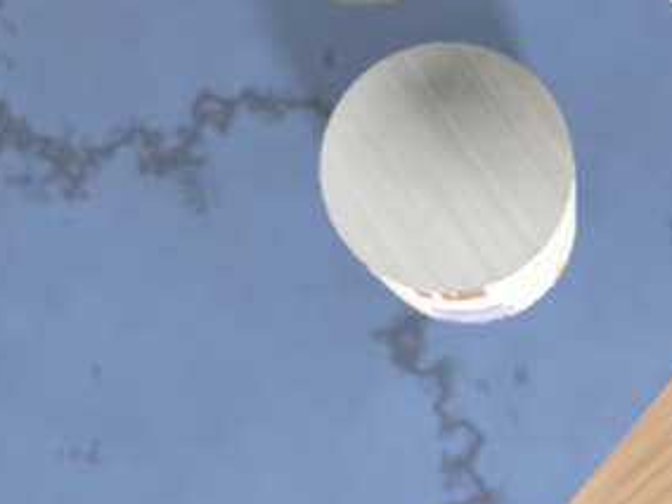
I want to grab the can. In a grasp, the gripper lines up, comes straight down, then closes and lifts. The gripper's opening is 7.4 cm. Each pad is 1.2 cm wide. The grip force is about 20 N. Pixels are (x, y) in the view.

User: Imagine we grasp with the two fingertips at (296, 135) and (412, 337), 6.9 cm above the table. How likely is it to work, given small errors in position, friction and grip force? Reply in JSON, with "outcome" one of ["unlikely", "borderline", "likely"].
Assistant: {"outcome": "unlikely"}
